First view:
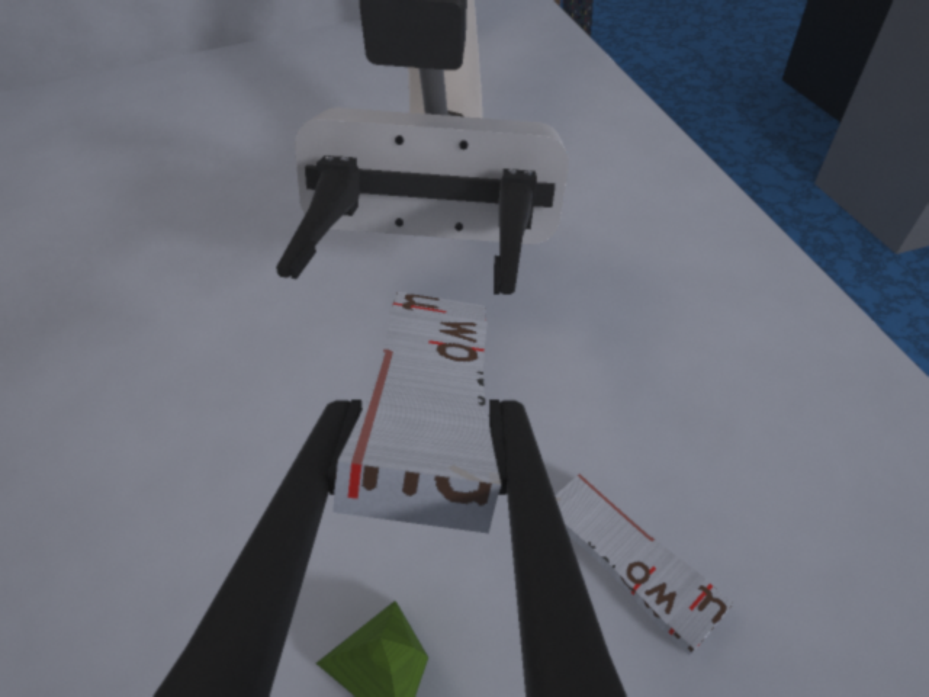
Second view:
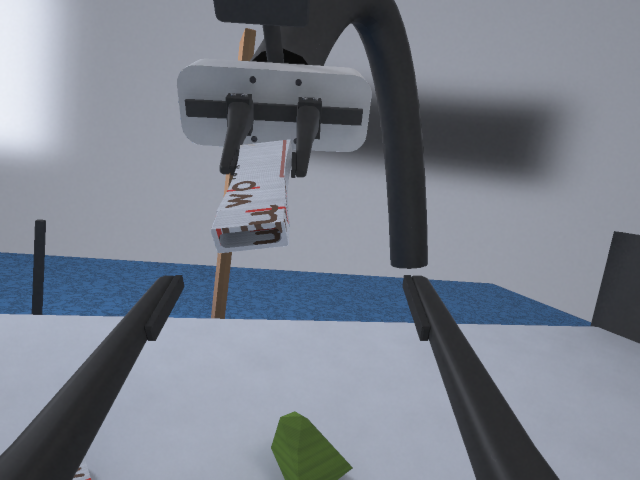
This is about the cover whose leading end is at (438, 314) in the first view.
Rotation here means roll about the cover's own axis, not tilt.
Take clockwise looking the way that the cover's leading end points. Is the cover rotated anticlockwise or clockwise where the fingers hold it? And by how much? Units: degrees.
10 degrees clockwise
